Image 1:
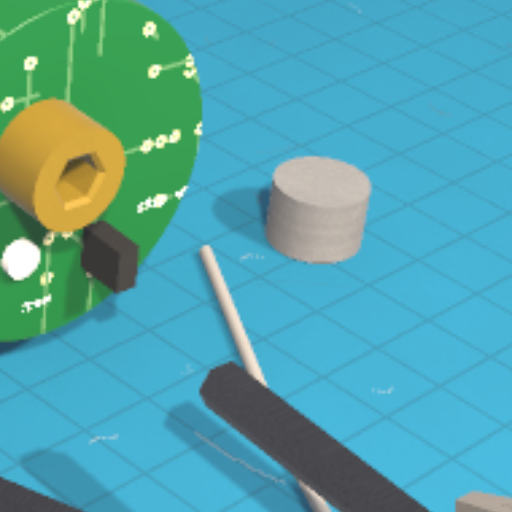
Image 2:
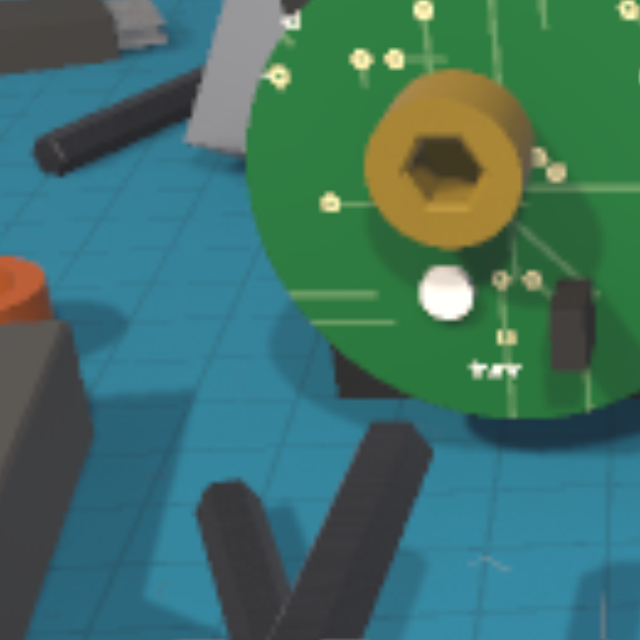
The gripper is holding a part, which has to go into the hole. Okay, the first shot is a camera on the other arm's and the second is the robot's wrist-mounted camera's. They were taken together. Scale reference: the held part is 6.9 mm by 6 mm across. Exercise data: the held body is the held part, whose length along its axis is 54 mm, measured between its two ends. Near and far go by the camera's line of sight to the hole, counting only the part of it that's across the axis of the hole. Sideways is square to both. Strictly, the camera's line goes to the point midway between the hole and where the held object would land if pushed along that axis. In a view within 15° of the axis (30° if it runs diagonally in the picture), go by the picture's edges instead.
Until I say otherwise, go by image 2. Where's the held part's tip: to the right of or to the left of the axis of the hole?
right
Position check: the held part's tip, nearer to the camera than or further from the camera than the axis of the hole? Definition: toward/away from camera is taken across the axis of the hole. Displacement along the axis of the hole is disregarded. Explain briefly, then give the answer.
Image 2: leading end at (395, 450), hole at (443, 174)
Image 1: leading end at (216, 381), hole at (79, 181)
Let g be the gap along the axis, d the offset away from image 2's camera, and s the offset to the right in image 2
s ≈ 6.6 mm
In image 2 it looks 22.9 mm out along the axis: 0.39 g + 0.92 d - 0.04 s = 22.9
In image 1 it looks 29.0 mm out along the axis: 0.74 g + 0.16 d + 0.65 s = 29.0
Solving: g = 30.8 mm, d = 12.1 mm
=> further
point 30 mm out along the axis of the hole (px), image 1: (226, 288)
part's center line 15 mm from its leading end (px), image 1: (295, 442)
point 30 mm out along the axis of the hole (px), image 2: (378, 298)
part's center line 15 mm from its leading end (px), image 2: (358, 537)
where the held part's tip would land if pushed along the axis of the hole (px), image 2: (457, 307)
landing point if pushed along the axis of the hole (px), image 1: (73, 270)
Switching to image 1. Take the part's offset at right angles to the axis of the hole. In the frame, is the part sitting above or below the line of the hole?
Below
